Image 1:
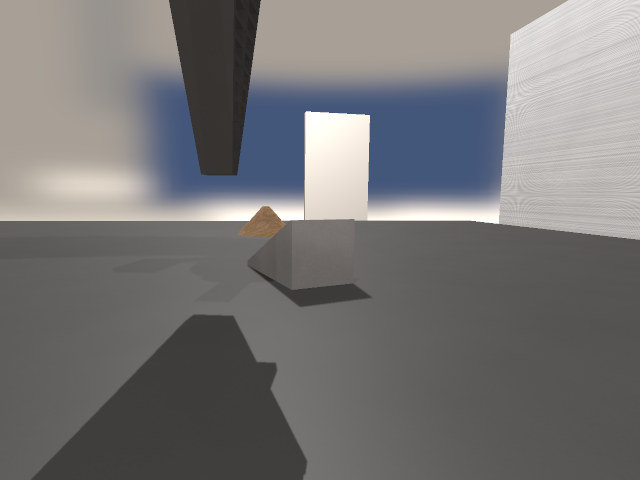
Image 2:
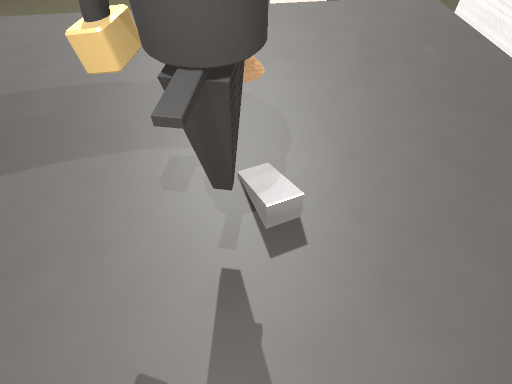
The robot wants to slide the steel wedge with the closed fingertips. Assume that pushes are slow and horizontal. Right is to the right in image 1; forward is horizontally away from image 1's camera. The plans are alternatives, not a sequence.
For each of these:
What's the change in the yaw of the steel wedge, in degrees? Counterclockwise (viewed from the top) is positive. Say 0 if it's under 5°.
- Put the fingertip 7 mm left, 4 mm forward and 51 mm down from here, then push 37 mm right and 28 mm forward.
-27
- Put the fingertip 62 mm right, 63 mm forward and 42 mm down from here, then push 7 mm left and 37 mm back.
-17
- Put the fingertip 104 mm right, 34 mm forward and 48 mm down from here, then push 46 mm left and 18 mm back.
-23
